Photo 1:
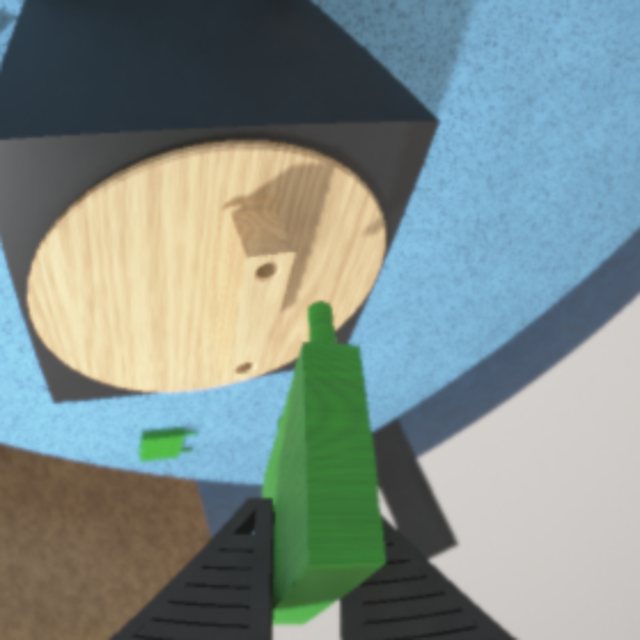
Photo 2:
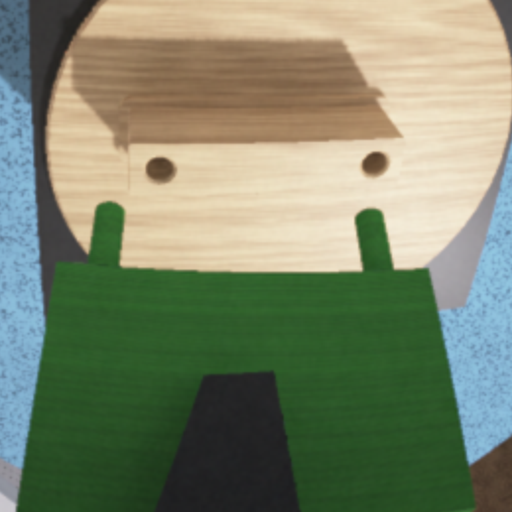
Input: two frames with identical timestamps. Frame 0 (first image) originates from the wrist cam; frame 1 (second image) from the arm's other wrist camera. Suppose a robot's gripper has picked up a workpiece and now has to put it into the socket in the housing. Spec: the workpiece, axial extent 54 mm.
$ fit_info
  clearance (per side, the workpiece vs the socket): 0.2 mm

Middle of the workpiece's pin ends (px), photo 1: (301, 370)
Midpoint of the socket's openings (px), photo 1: (255, 326)
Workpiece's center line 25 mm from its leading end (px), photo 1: (304, 466)
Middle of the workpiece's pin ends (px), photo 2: (241, 214)
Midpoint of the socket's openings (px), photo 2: (270, 169)
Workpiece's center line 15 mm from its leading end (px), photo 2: (243, 289)
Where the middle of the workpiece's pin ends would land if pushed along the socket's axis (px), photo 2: (225, 153)
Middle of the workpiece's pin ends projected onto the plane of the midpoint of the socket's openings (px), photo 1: (274, 303)
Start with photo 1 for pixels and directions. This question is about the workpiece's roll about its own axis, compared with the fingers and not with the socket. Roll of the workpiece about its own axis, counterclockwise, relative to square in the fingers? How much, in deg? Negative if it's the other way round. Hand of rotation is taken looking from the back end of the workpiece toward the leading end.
-10.9
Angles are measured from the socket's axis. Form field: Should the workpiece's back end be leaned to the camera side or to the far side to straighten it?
The back end should be leaned 11.5° to the far side.
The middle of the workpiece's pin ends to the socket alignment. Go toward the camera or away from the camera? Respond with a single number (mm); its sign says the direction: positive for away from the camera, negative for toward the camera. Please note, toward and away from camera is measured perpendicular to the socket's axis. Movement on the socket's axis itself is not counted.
7.3
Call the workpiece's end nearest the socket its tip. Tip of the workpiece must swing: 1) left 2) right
1
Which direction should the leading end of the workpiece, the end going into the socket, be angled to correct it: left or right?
left
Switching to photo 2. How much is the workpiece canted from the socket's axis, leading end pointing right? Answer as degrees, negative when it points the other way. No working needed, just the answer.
10.8
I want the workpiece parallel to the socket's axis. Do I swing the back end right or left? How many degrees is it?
10.8° right
